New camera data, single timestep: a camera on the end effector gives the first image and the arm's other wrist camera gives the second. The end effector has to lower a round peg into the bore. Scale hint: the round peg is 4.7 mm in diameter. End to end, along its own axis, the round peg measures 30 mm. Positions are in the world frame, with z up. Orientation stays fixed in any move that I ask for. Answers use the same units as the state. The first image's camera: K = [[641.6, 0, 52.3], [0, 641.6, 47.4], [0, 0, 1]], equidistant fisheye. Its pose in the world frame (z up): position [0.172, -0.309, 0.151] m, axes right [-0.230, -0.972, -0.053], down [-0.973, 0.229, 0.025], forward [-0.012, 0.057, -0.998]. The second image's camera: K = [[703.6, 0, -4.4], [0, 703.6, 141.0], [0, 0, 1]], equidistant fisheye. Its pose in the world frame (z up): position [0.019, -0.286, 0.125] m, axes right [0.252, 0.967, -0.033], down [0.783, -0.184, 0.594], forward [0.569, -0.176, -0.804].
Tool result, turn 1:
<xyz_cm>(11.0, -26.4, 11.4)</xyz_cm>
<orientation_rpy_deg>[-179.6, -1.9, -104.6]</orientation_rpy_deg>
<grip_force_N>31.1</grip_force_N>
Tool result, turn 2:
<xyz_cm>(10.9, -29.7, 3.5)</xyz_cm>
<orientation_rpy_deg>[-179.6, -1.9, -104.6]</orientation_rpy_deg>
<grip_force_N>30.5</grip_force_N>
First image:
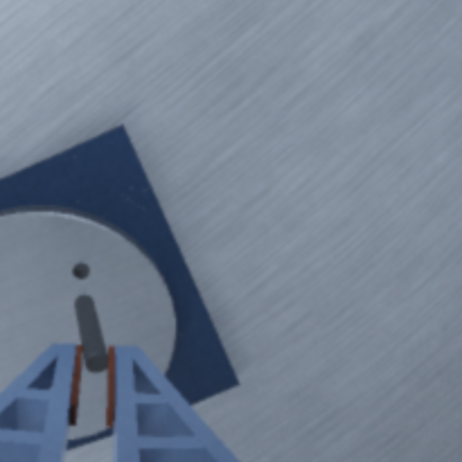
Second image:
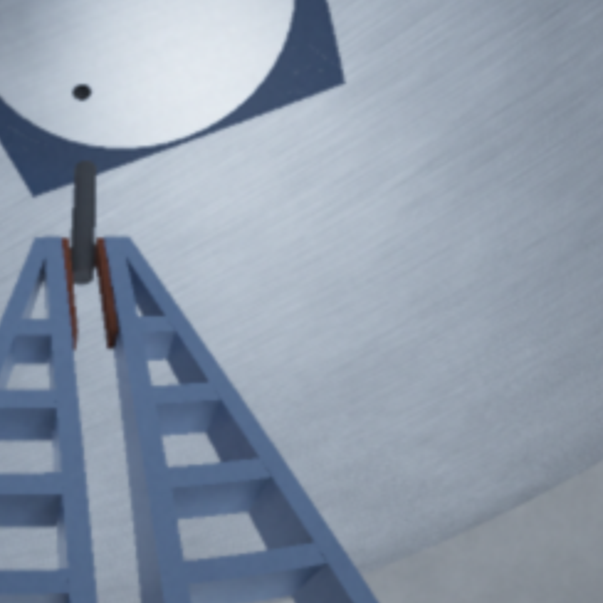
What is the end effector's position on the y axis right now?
-29.7 cm
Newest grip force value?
30.5 N
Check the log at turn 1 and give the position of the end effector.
(11.0, -26.4, 11.4)
